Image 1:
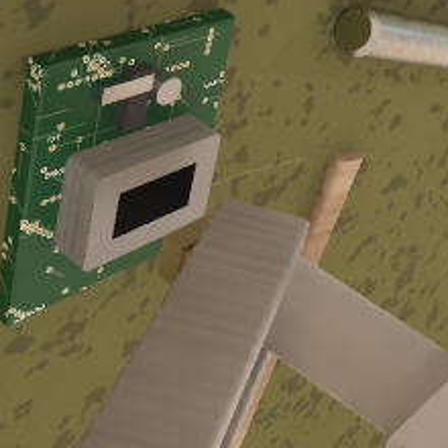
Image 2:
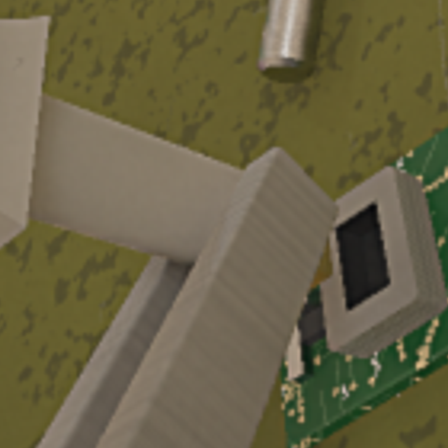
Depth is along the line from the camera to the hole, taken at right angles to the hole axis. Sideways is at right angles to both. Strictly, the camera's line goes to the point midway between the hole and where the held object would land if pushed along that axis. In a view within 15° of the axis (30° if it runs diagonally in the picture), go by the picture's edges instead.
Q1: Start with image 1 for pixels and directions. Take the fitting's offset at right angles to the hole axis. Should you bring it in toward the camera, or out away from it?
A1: Out away from it

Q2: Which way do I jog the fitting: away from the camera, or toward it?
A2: away

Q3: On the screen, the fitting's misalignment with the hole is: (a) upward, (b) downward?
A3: (b) downward

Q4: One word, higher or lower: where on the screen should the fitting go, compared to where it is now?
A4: higher

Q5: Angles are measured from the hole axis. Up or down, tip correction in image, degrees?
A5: Up 2°

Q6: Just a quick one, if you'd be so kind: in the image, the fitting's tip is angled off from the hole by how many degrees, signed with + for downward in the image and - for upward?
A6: +2°

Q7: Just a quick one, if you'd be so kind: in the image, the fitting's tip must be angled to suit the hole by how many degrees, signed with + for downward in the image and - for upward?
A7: -2°
